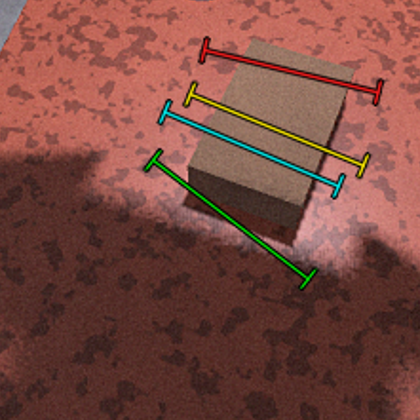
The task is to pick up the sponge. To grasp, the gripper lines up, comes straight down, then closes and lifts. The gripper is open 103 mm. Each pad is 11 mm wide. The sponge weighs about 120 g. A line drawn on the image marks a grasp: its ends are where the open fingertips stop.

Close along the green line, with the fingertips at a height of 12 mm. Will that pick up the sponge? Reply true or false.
false
